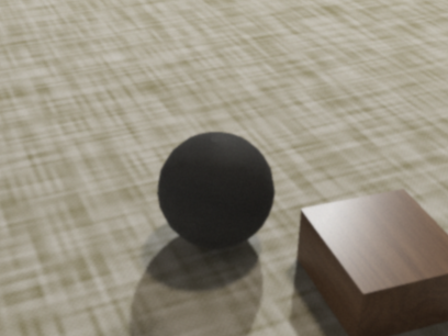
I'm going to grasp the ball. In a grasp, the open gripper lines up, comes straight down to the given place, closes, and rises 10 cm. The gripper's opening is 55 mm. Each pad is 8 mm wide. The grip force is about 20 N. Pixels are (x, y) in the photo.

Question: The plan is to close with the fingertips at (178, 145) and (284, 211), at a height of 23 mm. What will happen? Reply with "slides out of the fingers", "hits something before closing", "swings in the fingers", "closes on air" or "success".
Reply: success
